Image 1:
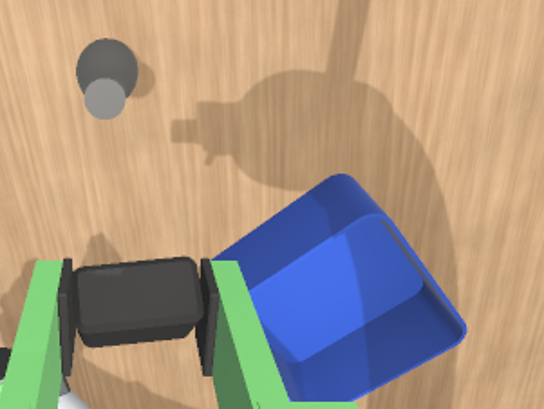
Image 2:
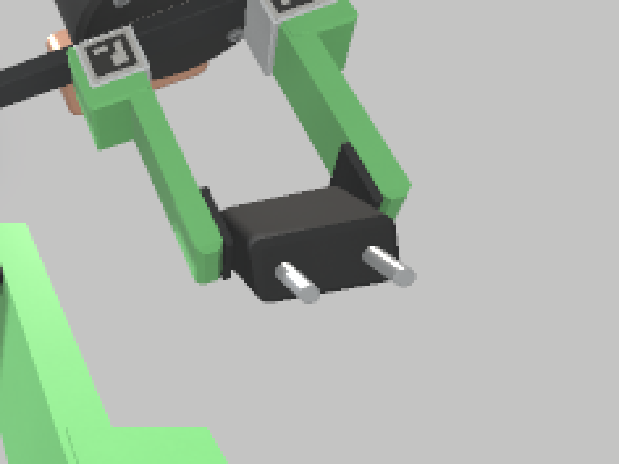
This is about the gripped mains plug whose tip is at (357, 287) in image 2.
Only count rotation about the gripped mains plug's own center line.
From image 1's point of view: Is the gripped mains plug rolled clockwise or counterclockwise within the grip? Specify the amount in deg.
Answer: counterclockwise, 6°
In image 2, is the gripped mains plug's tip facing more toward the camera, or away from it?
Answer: toward
